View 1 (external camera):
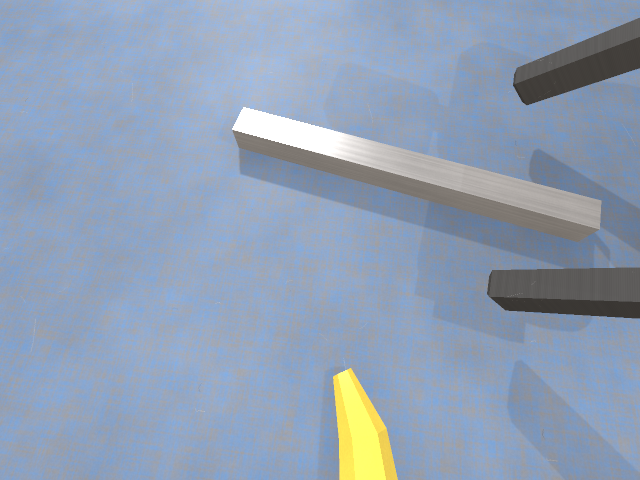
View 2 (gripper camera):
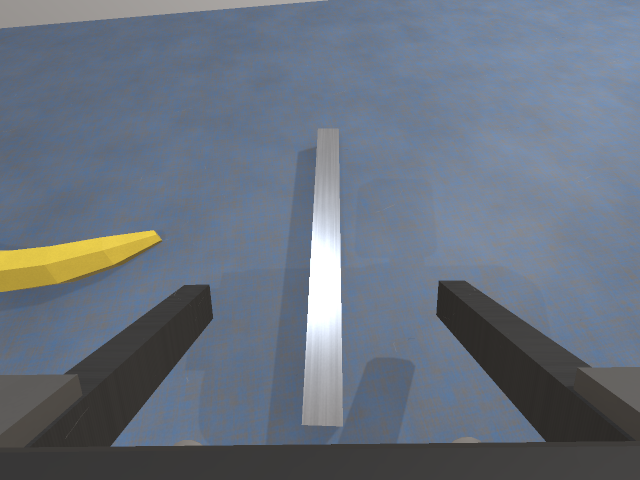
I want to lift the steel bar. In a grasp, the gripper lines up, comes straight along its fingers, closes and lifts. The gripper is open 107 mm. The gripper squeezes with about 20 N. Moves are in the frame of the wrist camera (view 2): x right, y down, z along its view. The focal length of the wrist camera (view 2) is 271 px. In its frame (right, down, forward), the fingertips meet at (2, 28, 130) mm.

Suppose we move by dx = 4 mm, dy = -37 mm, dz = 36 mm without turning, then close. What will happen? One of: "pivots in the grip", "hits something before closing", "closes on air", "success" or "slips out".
success

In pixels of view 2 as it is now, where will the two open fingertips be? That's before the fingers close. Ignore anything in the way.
(241, 227) and (416, 224)

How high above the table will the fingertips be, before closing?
17 mm
